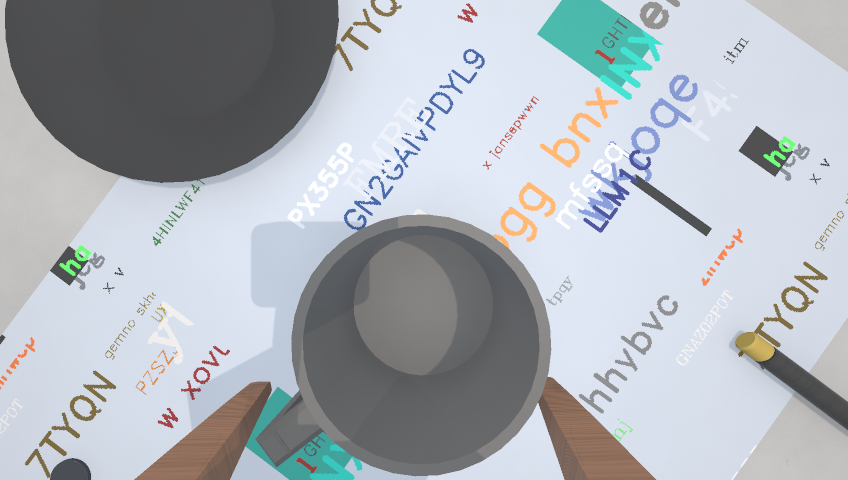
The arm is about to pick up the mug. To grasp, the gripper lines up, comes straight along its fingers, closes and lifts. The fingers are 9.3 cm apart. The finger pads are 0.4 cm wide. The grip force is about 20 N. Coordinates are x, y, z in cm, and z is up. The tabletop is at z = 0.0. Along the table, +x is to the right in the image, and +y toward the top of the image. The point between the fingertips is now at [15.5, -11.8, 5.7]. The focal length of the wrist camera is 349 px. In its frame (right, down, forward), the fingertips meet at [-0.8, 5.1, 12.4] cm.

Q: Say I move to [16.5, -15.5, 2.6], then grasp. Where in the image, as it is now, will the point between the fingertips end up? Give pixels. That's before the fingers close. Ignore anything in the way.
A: [428, 439]

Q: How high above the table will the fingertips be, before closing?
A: 2.6 cm

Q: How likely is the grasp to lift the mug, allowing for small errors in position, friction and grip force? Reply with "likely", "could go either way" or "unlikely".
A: unlikely

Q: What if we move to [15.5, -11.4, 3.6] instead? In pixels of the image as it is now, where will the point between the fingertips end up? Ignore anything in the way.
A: [405, 352]

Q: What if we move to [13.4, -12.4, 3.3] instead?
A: [355, 374]

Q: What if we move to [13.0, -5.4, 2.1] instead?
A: [352, 212]

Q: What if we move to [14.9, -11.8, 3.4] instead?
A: [390, 362]

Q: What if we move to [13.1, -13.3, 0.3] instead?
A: [360, 370]

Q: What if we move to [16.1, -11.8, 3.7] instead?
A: [418, 364]

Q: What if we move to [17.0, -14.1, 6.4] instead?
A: [443, 460]

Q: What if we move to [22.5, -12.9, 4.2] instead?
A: [579, 396]
